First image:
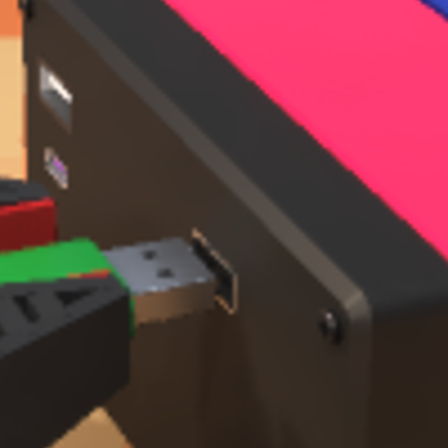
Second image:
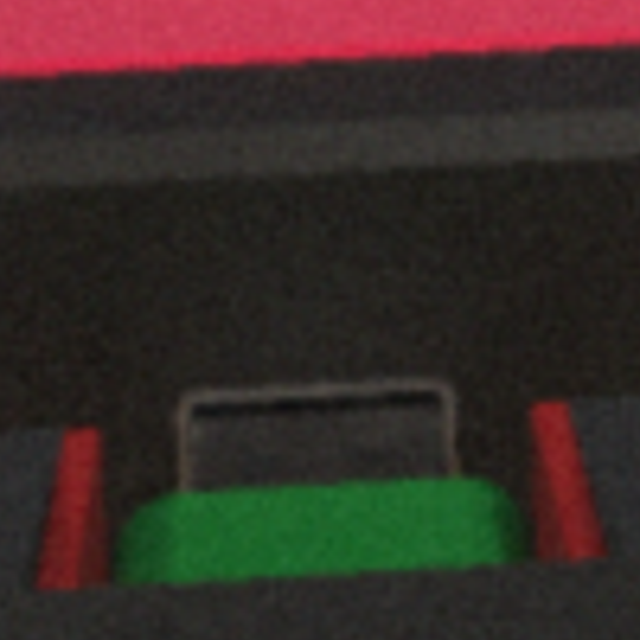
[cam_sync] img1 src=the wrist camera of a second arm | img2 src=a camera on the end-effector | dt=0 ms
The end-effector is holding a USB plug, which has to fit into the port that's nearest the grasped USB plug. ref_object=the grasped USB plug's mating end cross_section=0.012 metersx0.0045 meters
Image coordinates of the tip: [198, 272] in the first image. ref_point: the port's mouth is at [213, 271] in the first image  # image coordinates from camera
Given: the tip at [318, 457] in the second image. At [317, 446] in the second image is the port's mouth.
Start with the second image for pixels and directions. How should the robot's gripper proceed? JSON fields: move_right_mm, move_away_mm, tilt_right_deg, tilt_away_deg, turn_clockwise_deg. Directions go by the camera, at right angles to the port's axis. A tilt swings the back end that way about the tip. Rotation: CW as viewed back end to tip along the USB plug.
{"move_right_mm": 0.0, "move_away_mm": 0.3, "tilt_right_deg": 0, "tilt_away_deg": 0, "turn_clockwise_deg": 0}
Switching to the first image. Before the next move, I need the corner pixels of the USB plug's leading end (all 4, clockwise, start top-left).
[180, 235], [218, 277], [217, 309], [180, 267]
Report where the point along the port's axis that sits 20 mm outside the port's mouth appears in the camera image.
[65, 299]
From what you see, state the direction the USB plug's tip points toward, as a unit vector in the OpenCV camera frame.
[0.93, -0.19, 0.31]
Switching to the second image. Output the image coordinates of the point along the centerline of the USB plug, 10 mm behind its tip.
[322, 547]
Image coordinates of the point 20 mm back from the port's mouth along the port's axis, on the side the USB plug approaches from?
[326, 637]
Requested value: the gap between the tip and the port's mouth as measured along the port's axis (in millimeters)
2 mm
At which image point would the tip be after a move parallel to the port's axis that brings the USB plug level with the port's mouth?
[317, 440]
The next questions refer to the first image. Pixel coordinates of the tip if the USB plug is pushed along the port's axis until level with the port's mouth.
[213, 269]
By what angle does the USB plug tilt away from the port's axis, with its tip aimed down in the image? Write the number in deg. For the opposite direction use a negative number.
0
